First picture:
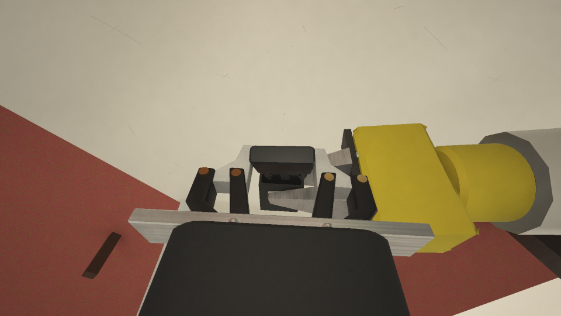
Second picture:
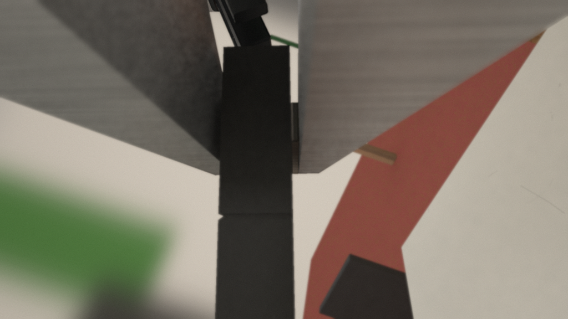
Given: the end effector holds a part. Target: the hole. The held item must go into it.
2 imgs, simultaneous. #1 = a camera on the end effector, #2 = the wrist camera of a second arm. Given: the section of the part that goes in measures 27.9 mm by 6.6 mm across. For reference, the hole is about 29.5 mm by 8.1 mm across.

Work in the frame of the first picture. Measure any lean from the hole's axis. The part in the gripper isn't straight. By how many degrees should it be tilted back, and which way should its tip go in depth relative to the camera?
22°, tip toward the camera

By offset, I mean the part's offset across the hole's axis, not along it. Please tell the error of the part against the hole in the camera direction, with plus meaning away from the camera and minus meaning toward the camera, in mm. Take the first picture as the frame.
-0.9 mm

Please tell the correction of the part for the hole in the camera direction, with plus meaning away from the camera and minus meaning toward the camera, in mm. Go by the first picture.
+0.9 mm

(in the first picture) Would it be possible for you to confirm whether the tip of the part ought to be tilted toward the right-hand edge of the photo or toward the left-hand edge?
It ought to be tilted toward the left-hand edge.

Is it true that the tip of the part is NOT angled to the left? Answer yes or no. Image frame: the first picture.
yes

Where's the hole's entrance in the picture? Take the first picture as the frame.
(281, 179)

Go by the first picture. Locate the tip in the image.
(286, 175)

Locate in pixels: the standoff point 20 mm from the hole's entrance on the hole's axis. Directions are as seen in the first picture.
(283, 163)

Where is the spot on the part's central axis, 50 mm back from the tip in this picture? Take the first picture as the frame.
(281, 154)

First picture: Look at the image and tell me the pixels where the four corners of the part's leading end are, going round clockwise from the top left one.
(268, 170), (304, 171), (303, 180), (268, 179)

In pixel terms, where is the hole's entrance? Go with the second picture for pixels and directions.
(264, 87)

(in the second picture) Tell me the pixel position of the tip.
(258, 51)

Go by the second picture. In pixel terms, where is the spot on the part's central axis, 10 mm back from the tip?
(242, 16)

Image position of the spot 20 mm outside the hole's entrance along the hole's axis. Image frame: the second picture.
(264, 7)

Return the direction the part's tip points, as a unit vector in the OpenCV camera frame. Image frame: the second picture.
[0.37, 0.87, -0.32]

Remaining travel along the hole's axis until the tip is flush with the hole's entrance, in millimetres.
7.1 mm

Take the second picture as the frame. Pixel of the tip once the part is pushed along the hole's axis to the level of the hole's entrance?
(258, 82)

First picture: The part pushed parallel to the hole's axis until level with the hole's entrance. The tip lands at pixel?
(285, 180)

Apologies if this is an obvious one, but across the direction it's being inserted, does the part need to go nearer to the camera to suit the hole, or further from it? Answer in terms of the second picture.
further

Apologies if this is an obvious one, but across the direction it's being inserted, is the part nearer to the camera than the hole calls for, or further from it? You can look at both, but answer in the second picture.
nearer
